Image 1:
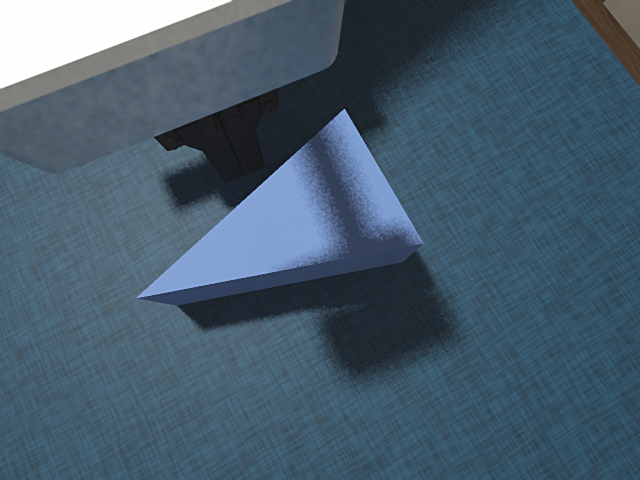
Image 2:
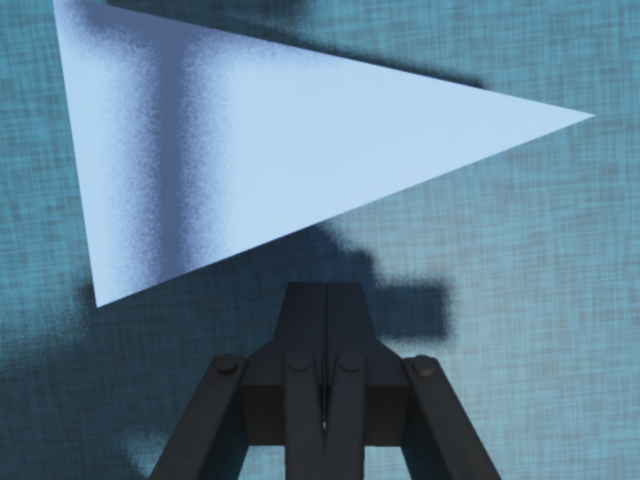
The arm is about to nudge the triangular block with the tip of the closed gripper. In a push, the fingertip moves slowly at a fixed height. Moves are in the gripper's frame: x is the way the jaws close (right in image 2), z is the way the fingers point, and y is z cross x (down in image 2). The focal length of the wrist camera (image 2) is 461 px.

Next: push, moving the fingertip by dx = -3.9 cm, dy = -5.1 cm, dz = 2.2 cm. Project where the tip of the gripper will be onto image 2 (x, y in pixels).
(177, 105)

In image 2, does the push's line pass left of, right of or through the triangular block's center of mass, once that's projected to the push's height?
Left of it

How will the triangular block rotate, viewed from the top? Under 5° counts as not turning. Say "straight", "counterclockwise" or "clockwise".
clockwise
